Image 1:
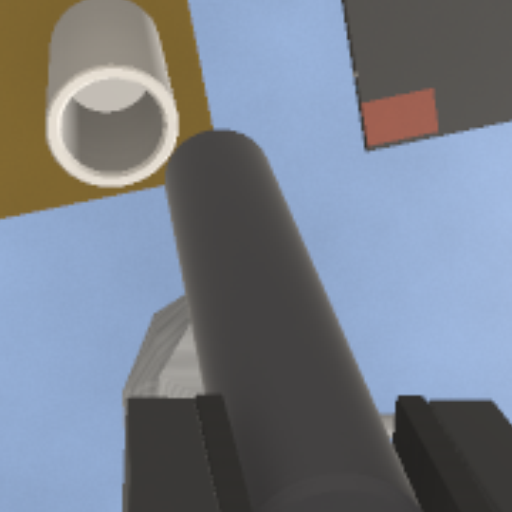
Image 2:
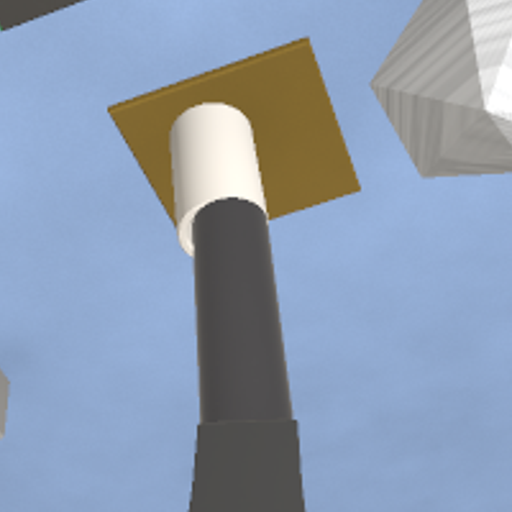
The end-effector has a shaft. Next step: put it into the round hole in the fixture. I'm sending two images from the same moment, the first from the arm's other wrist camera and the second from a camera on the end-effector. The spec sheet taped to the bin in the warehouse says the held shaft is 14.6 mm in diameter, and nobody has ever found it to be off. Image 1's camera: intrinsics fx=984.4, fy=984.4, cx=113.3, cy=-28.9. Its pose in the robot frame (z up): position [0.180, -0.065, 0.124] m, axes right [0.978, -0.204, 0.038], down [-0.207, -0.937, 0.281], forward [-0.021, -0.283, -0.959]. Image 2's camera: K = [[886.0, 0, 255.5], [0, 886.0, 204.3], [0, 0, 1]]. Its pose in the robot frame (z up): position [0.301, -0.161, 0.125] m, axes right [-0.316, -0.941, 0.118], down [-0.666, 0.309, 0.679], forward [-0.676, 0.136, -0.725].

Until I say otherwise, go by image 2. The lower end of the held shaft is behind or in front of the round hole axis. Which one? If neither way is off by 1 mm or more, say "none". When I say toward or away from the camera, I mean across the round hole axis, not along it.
In front

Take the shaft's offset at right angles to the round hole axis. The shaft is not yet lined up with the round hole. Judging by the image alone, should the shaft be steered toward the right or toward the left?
Toward the left

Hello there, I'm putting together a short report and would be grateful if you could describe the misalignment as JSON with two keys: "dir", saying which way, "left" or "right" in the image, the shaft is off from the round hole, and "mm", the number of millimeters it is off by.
{"dir": "right", "mm": 1.5}

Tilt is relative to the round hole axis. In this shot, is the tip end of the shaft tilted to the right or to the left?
It's tilted to the right.

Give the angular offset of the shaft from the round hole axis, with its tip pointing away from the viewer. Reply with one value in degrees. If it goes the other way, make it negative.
-0.2

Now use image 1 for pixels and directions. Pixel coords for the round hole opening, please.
(111, 128)

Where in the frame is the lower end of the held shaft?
(216, 176)

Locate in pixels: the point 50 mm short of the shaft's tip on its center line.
(296, 431)

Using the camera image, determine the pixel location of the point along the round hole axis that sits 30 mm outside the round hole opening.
(121, 238)

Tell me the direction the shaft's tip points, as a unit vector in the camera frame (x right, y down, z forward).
[-0.04, -0.25, 0.97]

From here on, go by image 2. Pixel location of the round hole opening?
(223, 233)

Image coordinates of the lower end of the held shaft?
(229, 222)

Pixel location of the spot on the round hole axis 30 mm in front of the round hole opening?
(238, 345)

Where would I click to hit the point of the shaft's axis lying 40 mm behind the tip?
(244, 398)

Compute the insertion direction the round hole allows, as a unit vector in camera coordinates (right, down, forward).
[-0.12, -0.68, 0.72]

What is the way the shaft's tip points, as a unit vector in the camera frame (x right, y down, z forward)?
[-0.08, -0.69, 0.72]

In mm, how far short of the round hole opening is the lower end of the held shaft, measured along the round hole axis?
11.2 mm

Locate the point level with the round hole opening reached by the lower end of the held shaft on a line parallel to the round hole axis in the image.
(224, 183)

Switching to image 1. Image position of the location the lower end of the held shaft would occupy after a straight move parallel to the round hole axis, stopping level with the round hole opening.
(206, 139)

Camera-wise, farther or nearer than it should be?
Farther

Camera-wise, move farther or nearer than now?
Nearer
